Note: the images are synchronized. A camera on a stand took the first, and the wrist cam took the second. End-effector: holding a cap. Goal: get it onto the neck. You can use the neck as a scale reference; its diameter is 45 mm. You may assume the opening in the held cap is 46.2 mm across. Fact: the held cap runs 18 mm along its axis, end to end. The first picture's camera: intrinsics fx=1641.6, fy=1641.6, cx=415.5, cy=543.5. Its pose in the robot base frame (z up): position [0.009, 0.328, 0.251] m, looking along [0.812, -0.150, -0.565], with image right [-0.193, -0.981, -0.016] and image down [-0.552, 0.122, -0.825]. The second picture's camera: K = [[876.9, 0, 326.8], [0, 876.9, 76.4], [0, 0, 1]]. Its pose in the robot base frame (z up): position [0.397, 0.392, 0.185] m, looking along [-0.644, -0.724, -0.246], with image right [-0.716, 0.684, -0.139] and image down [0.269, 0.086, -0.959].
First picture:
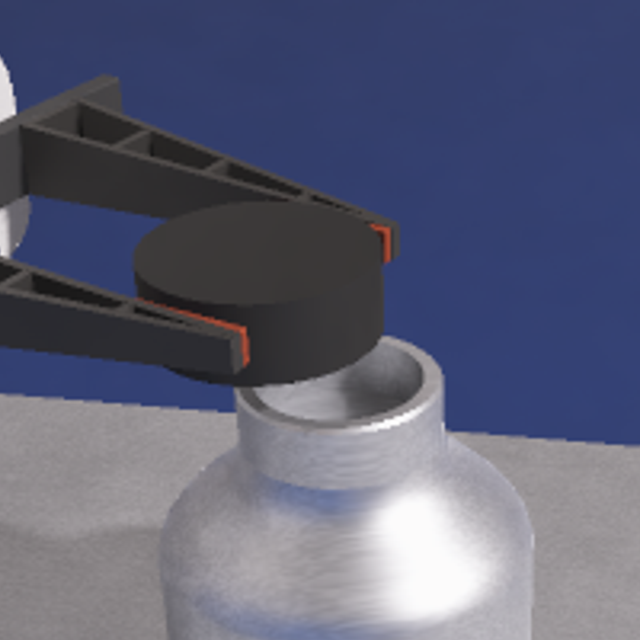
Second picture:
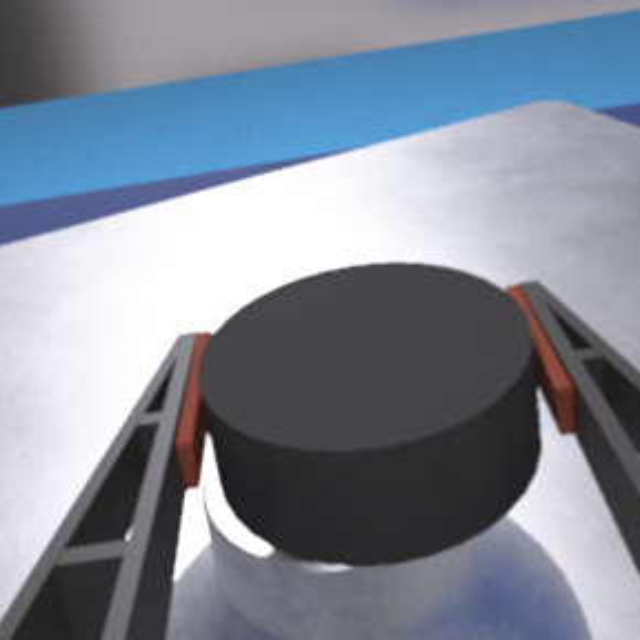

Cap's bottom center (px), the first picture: (263, 328)
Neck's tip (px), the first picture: (338, 377)
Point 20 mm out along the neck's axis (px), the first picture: (334, 292)
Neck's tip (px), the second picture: (329, 464)
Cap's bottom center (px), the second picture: (377, 440)
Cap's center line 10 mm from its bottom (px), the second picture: (369, 384)
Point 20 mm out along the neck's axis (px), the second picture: (312, 363)
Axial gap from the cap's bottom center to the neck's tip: 12.6 mm
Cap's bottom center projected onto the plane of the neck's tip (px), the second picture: (387, 507)
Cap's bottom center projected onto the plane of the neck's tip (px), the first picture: (267, 382)

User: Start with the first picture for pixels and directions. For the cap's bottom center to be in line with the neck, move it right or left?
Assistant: Right

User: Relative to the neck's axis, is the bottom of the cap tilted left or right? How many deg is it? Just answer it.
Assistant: 0 deg

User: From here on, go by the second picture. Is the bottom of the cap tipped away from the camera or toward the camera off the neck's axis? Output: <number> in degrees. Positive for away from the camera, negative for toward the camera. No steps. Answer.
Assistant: 0
